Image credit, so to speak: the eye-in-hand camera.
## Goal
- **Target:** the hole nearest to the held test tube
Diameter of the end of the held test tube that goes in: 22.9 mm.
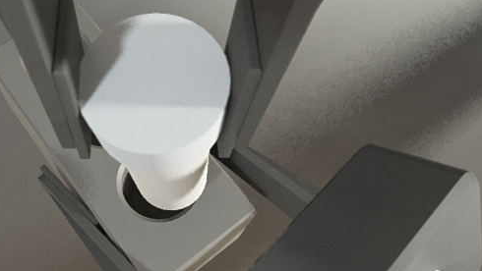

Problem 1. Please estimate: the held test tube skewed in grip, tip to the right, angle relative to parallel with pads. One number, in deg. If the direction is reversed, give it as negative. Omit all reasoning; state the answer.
5
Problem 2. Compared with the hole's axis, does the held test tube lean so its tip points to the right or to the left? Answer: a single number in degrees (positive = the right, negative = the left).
4
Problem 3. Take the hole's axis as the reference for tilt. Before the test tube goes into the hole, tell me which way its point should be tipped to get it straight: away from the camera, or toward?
Toward
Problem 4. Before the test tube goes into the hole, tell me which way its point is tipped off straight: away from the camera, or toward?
Away
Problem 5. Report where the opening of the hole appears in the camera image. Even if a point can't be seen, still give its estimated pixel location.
(158, 181)
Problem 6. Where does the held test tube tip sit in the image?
(171, 175)
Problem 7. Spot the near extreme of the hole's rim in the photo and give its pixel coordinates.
(155, 217)
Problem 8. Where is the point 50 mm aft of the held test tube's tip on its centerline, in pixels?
(161, 125)
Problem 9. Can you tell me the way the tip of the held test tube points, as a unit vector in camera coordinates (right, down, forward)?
[0.10, 0.33, 0.94]
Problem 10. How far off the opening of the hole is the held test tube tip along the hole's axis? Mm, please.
13 mm
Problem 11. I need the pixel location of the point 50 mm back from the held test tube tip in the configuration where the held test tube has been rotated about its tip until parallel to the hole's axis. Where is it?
(180, 99)
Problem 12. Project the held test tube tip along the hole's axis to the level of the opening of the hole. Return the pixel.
(169, 188)
